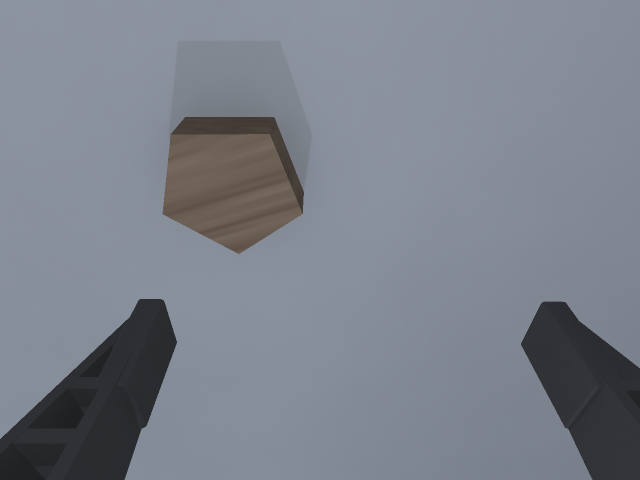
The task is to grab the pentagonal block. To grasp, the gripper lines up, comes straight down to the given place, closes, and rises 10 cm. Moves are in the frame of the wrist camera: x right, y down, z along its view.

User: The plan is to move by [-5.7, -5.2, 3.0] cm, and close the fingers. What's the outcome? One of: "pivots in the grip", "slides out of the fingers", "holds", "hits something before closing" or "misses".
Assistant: holds
